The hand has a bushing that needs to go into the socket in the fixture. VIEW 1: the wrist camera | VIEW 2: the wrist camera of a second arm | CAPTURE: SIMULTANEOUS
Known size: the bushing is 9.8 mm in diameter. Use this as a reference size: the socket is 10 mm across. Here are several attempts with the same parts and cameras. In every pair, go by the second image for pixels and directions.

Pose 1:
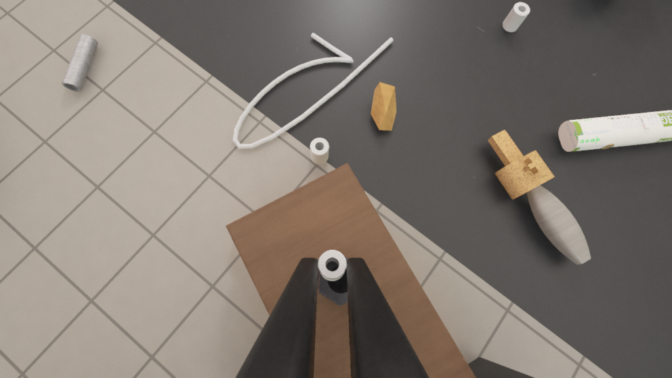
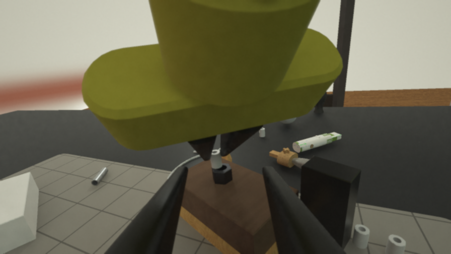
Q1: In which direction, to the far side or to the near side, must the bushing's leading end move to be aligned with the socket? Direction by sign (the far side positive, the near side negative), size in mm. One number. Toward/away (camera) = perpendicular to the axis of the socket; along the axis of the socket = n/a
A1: -4

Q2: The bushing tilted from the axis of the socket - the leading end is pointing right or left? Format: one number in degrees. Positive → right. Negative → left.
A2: 2
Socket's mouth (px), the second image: (221, 167)
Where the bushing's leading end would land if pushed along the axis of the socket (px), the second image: (216, 166)

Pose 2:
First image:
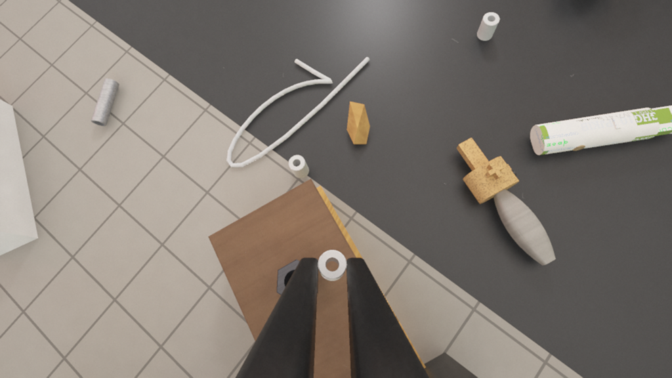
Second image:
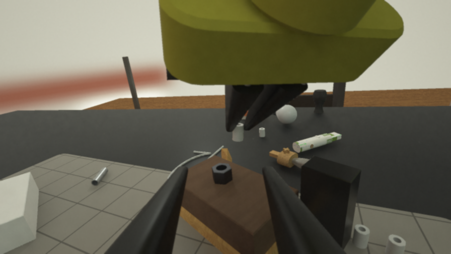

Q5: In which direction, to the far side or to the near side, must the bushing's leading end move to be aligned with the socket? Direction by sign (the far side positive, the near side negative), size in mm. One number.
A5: -8

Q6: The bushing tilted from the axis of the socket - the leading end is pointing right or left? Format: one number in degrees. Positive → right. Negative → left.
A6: -6
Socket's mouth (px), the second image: (221, 167)
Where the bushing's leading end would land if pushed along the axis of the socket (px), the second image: (239, 161)

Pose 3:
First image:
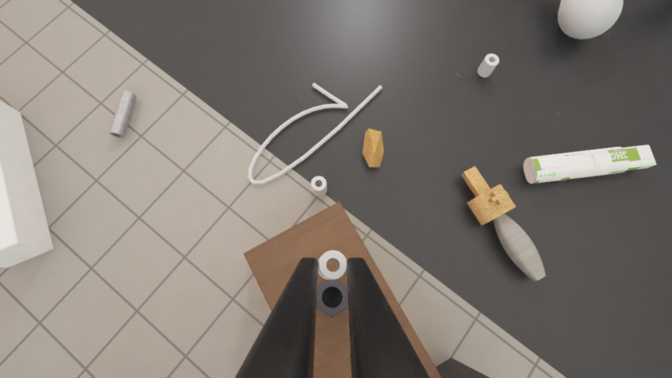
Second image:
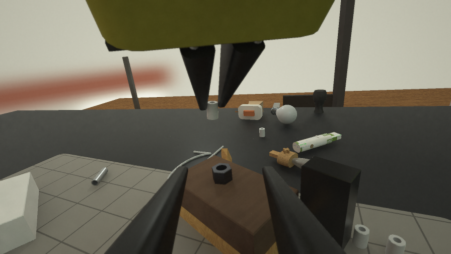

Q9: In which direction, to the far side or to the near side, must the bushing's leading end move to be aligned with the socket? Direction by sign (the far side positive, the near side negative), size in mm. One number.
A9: -11

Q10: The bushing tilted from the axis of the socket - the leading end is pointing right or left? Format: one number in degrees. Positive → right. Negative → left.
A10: -5
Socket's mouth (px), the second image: (221, 167)
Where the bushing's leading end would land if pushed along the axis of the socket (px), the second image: (217, 162)

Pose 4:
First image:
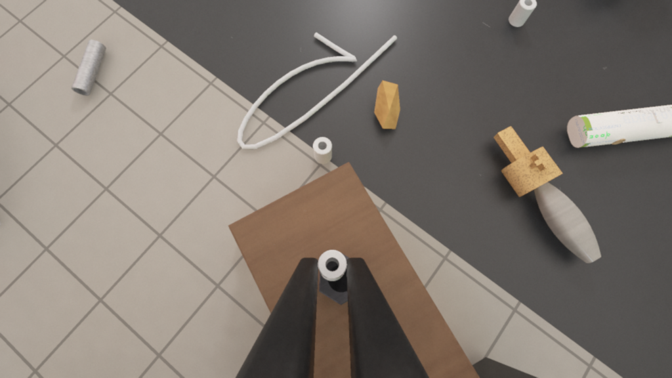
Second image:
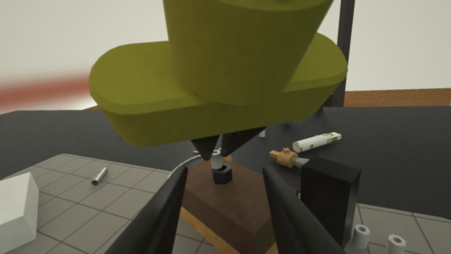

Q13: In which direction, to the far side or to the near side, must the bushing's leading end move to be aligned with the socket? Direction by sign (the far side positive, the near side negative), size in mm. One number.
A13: -3

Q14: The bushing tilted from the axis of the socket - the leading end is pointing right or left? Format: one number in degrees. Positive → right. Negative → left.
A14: 0
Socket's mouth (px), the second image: (221, 167)
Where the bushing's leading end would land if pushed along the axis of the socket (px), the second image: (216, 166)

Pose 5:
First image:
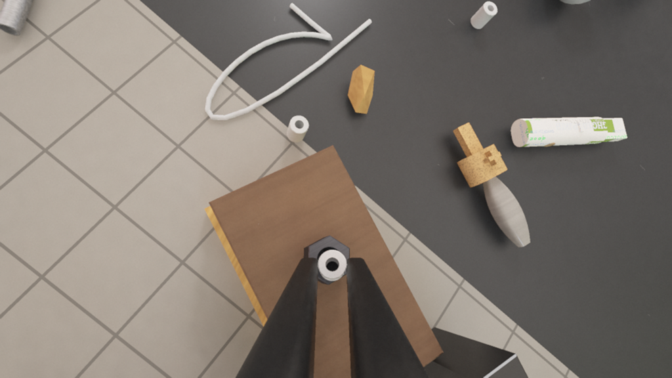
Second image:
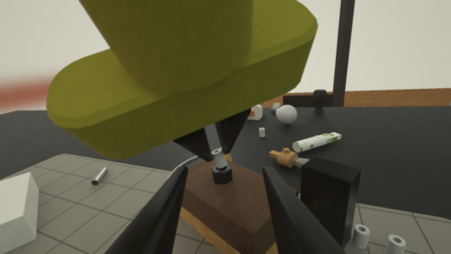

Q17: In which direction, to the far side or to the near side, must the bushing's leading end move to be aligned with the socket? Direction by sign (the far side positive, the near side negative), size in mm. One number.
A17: 3

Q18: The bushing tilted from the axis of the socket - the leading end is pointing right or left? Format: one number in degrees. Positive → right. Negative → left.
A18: 14
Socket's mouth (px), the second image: (221, 167)
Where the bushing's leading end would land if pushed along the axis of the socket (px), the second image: (222, 169)

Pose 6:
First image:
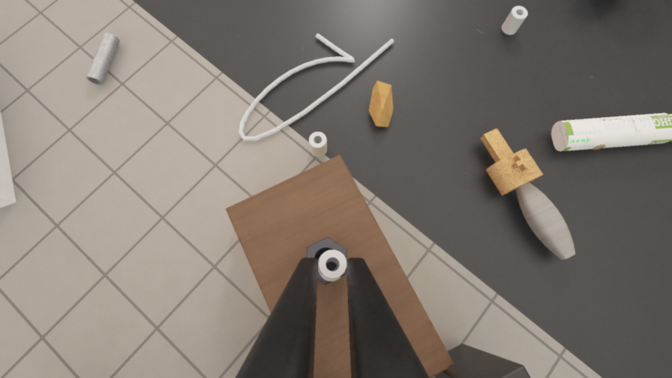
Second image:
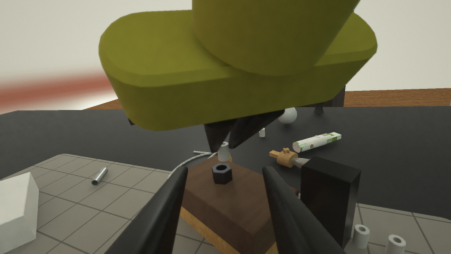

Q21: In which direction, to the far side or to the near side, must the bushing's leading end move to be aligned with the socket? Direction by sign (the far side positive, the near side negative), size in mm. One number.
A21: 3

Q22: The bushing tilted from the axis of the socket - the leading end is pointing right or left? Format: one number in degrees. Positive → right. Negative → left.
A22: -2
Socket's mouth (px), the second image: (221, 167)
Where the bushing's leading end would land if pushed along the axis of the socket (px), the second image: (224, 169)
